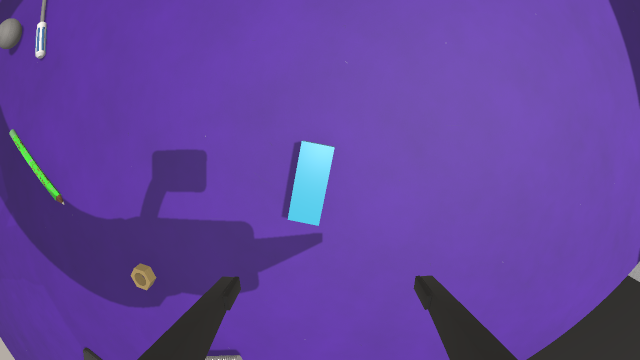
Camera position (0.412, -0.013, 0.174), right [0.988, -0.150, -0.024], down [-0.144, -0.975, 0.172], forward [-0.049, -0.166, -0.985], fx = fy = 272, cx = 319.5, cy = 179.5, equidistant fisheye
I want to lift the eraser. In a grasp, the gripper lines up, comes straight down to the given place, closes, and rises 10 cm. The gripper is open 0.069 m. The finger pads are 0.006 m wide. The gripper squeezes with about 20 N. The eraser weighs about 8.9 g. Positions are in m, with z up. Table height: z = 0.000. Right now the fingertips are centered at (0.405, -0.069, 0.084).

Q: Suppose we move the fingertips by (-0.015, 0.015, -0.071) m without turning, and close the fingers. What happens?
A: The fingers miss it, and close on air.

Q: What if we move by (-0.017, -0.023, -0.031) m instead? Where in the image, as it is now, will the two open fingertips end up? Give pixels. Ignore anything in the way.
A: (239, 291) and (367, 293)
